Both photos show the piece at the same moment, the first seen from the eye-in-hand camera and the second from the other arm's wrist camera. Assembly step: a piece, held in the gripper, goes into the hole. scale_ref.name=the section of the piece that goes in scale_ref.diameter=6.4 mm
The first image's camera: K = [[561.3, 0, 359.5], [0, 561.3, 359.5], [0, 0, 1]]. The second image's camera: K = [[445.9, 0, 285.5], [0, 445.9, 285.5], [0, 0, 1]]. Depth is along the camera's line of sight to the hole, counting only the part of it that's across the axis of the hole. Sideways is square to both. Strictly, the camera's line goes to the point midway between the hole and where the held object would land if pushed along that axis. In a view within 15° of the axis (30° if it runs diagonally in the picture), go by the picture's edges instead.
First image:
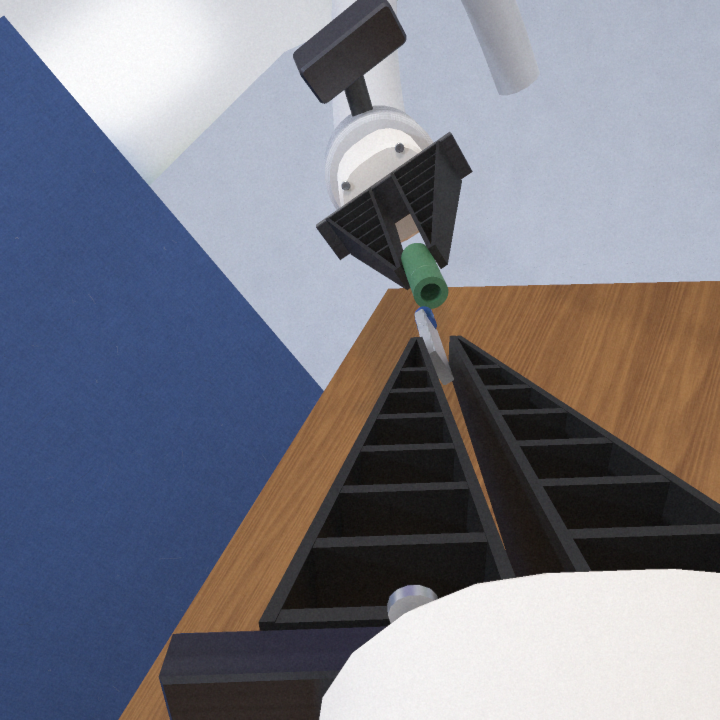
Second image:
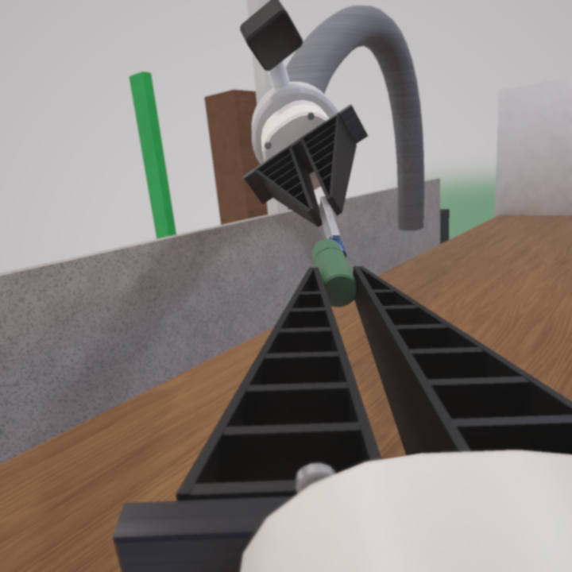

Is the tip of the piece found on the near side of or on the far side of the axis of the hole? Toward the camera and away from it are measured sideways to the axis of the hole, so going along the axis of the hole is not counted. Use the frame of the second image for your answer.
far side

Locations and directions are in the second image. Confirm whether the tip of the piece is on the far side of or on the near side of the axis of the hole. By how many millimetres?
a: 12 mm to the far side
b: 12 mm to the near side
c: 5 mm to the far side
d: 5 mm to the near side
c

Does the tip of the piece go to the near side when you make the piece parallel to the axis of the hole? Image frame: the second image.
yes

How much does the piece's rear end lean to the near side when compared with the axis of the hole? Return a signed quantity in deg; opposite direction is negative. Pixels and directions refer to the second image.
+11

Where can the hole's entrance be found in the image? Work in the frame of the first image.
(430, 293)

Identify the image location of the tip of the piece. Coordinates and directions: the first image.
(423, 315)

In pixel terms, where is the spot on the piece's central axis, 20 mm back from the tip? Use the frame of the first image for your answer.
(429, 333)

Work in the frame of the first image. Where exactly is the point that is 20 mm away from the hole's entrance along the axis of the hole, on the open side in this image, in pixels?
(441, 318)

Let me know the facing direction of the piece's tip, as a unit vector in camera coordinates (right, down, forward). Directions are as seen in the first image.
[0.02, -0.36, 0.93]

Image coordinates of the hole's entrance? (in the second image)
(326, 253)

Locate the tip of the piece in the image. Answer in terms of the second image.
(339, 256)

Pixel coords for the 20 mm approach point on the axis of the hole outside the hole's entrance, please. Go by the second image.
(321, 237)

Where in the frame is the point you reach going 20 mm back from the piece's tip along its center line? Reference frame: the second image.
(331, 233)

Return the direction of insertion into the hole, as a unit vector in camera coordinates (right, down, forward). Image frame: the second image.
[0.04, 0.42, -0.91]

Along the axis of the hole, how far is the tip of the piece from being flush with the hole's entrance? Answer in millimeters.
5 mm

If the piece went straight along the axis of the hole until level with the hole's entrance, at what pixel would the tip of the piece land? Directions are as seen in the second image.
(340, 260)

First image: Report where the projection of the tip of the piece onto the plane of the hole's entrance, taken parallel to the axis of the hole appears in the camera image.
(421, 308)

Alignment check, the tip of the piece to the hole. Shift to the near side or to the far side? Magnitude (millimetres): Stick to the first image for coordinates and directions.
near side, 4 mm

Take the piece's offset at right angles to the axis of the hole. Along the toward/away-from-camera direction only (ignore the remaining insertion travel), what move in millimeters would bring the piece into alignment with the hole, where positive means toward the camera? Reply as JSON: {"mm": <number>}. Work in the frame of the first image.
{"mm": 4}
